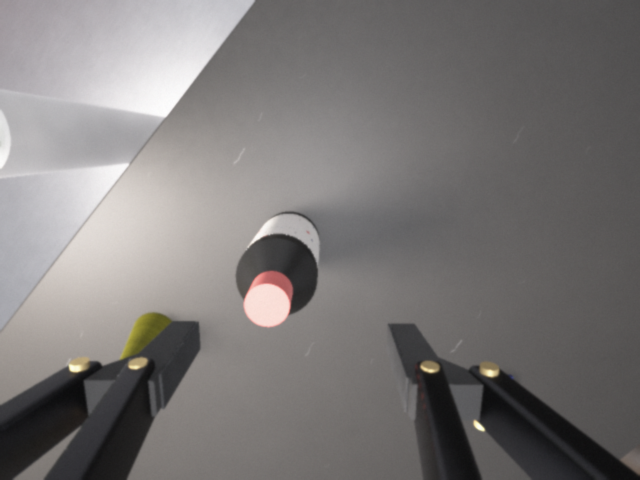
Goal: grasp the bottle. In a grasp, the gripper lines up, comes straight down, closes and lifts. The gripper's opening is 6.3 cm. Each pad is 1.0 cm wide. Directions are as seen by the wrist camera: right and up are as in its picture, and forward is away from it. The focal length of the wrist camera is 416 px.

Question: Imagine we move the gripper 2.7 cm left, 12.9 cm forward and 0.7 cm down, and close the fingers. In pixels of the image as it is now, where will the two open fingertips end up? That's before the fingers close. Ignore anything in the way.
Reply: (216, 300) and (313, 301)

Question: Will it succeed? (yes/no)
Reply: yes

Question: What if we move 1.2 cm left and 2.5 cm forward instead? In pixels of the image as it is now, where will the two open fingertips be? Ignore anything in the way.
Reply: (188, 320) and (346, 322)

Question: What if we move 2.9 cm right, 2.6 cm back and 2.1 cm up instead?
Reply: (278, 281) and (509, 284)
